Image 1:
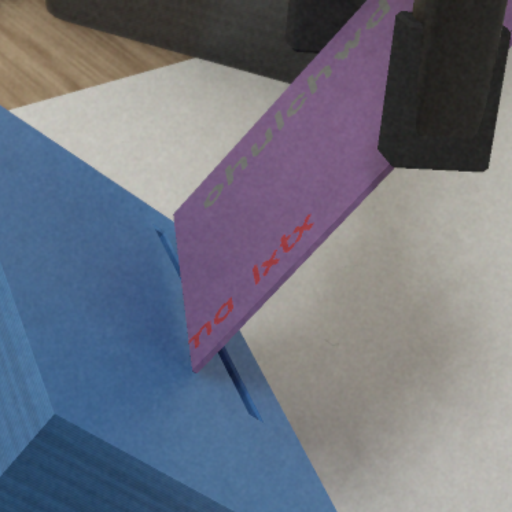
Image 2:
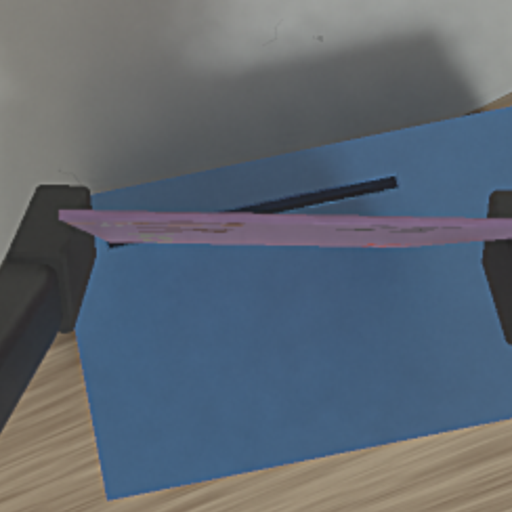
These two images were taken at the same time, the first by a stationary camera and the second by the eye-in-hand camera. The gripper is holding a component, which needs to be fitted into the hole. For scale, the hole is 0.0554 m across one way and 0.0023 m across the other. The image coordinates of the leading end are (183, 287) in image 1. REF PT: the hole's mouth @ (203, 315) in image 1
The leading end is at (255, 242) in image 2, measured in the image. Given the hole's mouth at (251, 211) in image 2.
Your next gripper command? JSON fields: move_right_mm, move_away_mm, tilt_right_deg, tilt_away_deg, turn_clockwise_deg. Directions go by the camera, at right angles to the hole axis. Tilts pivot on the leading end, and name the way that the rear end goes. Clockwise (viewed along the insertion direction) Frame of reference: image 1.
{"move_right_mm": 5.2, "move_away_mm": 2.5, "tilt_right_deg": -2, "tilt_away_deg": 3, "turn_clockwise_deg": -13}
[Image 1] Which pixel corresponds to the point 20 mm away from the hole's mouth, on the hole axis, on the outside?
(288, 219)
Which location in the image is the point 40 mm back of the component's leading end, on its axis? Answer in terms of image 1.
(363, 93)
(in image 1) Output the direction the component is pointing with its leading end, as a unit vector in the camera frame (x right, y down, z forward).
[-0.67, 0.66, 0.36]
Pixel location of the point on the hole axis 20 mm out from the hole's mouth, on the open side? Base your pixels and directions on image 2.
(255, 206)
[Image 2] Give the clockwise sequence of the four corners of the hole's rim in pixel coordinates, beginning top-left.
(107, 235), (394, 175), (397, 187), (109, 247)
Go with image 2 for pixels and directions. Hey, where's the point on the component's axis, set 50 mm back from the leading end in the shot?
(289, 232)
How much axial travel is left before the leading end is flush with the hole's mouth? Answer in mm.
1.8 mm
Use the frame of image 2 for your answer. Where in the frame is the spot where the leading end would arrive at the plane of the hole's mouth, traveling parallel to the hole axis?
(254, 242)
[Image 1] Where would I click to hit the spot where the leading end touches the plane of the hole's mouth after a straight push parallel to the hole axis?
(175, 296)
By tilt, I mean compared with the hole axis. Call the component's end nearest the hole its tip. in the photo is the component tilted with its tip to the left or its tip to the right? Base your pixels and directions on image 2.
left
